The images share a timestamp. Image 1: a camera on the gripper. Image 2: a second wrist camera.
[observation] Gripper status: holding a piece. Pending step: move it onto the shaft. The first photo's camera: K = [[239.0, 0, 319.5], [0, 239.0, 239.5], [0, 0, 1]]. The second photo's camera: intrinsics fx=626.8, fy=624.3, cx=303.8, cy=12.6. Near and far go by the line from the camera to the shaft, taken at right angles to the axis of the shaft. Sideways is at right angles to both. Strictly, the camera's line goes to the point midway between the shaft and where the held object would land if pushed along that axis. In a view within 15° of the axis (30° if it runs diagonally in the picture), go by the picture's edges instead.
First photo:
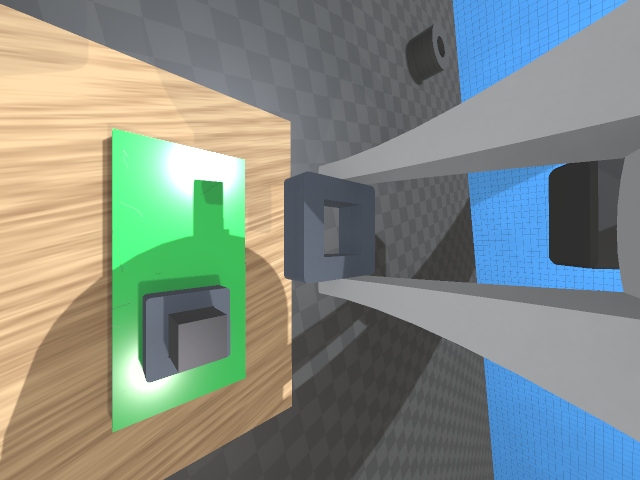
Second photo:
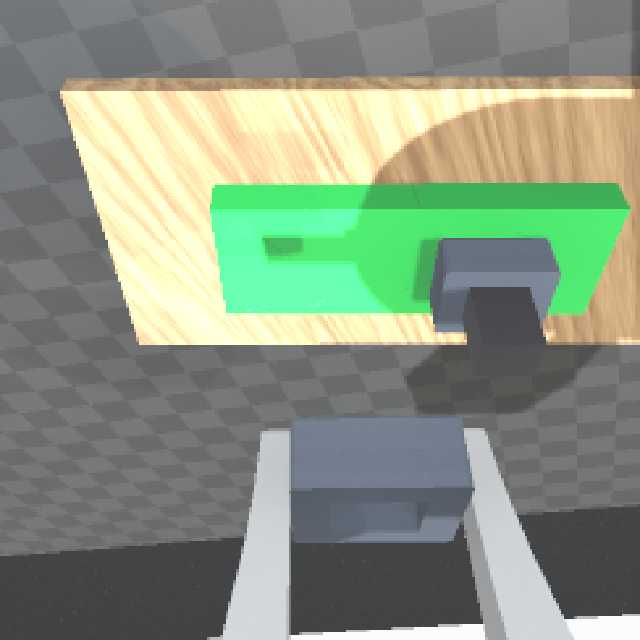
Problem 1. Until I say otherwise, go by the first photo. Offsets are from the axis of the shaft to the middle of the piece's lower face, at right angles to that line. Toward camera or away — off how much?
10 mm away from the camera.
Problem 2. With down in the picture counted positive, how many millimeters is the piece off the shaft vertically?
-36 mm
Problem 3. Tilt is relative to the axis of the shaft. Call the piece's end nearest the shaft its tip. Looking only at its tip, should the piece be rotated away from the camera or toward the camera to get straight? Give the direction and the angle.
Toward the camera, 2°
